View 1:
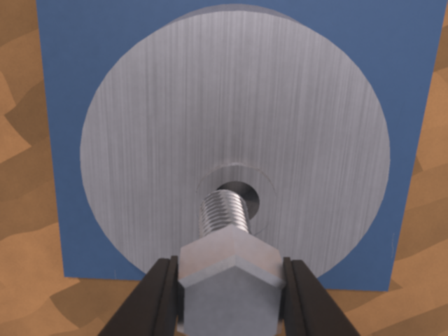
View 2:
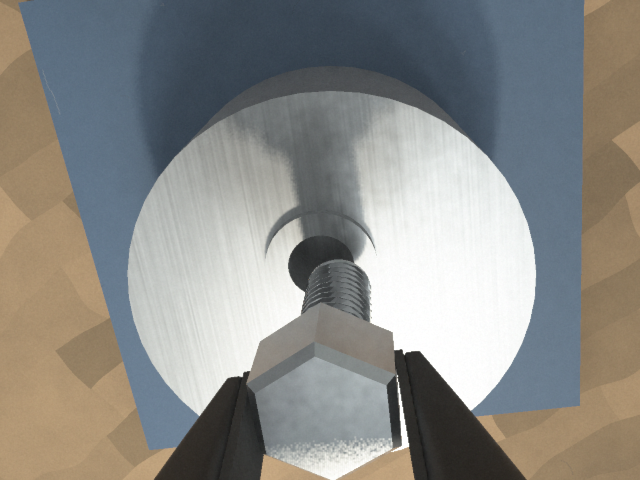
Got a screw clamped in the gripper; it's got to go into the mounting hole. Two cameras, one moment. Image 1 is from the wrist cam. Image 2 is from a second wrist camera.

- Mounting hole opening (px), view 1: (235,203)
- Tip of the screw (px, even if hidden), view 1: (223,210)
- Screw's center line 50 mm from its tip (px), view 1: (231,309)
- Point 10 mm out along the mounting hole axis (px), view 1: (235,216)
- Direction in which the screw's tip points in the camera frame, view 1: [-0.04, -0.37, 0.93]
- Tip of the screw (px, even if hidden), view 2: (339,287)
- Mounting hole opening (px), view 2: (321,266)
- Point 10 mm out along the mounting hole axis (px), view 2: (320,283)
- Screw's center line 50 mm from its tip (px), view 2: (324,418)
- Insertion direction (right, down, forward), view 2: [0.02, -0.37, 0.93]
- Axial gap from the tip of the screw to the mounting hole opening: 9.8 mm
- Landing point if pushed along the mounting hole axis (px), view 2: (338,271)
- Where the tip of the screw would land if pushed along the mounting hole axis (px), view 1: (223,197)

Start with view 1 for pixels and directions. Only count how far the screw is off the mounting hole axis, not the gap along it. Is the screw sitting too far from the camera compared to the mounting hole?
No

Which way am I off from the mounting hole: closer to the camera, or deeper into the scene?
Closer to the camera.

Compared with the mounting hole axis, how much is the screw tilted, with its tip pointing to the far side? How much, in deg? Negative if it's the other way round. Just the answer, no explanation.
0
